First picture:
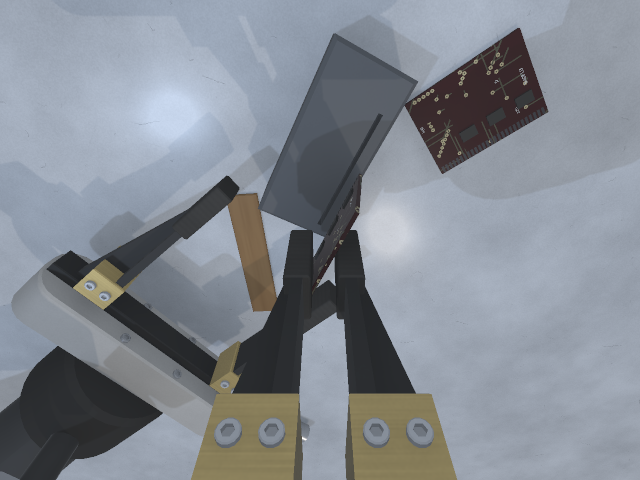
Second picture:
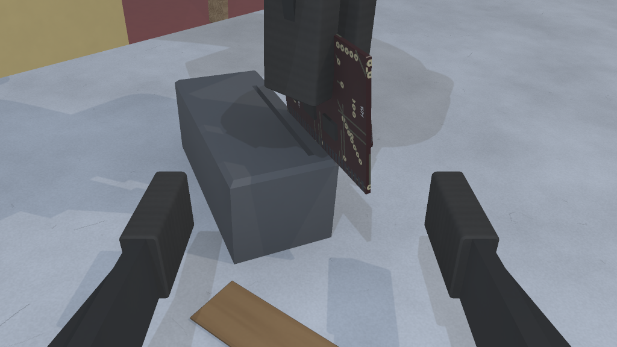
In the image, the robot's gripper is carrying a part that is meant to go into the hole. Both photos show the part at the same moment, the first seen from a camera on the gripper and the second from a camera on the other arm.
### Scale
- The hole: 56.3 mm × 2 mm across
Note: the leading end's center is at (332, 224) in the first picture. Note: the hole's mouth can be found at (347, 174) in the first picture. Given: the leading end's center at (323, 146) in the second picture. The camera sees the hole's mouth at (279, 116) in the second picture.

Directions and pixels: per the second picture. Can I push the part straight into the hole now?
Not yet. Tilt the part's tail end 7 deg right and 3 deg away from the camera, pivoting on its leading end. Shift the part 16.0 mm left and 20.3 mm away from the camera. Then push it straight in.
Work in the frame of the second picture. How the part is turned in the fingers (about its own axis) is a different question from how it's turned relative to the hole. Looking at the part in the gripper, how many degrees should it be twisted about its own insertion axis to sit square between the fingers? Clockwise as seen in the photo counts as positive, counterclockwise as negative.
-25°
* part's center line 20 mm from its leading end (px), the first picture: (328, 245)
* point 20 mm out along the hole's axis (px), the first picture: (350, 192)
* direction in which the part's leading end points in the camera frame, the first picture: [0.12, -0.45, 0.89]
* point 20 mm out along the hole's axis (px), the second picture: (280, 64)
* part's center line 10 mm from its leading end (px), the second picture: (322, 121)
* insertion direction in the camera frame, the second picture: [-0.05, 0.82, 0.57]
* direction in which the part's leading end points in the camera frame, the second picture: [0.07, 0.78, 0.62]
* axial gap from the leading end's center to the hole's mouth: 0.3 mm
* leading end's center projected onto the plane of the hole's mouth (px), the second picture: (323, 147)
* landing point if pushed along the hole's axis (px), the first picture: (332, 224)
